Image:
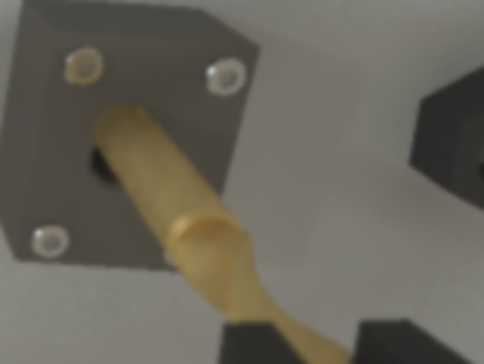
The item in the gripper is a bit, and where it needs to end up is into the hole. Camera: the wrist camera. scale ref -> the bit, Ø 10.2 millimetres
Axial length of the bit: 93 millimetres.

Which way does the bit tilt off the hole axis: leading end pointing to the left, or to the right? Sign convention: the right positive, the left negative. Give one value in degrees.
2.1
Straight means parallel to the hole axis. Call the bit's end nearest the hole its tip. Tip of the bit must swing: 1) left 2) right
1
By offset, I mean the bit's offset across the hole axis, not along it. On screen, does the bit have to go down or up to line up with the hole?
Down
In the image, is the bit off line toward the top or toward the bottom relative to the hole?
Toward the top
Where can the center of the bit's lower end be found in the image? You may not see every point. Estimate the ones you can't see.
[121, 128]
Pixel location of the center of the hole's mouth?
[122, 160]
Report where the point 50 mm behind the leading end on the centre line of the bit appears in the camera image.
[231, 275]
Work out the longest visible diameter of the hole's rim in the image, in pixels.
60 px
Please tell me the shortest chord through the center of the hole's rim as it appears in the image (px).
51 px
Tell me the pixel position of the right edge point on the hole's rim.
[151, 160]
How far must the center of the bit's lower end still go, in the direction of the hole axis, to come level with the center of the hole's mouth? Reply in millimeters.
0 mm
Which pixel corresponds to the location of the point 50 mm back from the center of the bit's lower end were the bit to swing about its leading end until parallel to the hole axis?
[245, 276]
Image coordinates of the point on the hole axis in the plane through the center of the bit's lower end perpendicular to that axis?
[123, 161]
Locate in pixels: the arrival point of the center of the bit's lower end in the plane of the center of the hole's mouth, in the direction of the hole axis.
[120, 127]
